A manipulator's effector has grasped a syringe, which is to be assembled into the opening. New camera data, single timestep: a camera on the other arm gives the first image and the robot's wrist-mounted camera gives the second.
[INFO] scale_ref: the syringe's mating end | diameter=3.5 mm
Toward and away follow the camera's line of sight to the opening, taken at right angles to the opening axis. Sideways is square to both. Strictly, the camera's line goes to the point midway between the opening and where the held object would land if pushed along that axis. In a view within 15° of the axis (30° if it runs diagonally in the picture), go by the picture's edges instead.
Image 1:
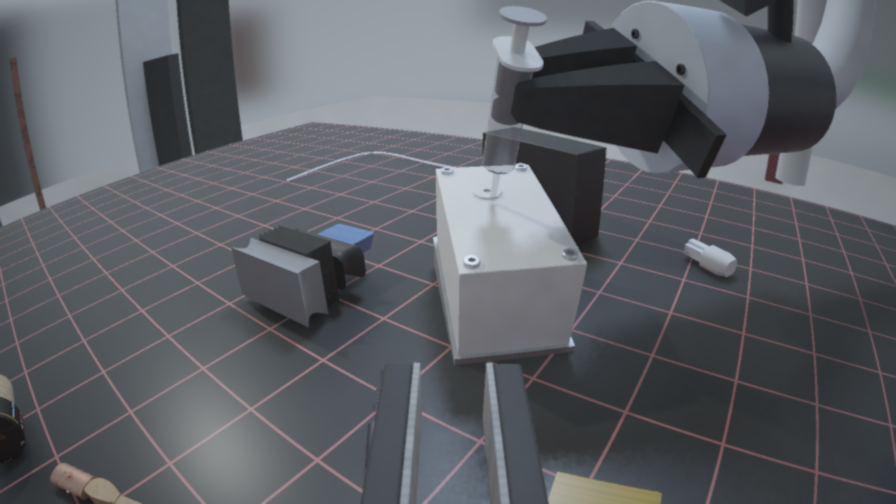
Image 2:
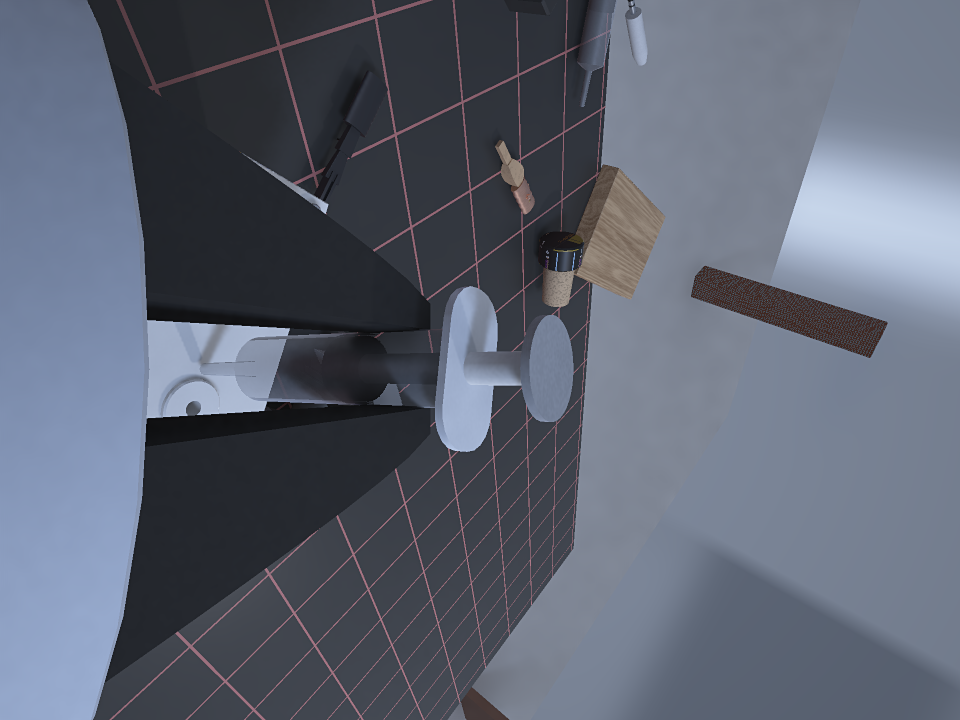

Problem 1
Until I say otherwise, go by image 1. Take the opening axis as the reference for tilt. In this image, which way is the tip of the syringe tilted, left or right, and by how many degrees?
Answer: Left, 5 degrees
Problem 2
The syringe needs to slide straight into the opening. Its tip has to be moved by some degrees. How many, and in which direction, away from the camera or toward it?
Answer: 12 degrees, toward the camera.
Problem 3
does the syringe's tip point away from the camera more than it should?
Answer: yes
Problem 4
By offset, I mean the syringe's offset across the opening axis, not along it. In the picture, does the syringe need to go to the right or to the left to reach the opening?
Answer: It needs to go to the left.
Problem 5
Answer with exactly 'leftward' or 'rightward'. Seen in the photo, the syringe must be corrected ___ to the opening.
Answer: leftward
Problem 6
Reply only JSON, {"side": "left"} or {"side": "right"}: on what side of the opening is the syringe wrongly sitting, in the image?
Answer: {"side": "right"}
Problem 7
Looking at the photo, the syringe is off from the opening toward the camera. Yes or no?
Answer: Yes
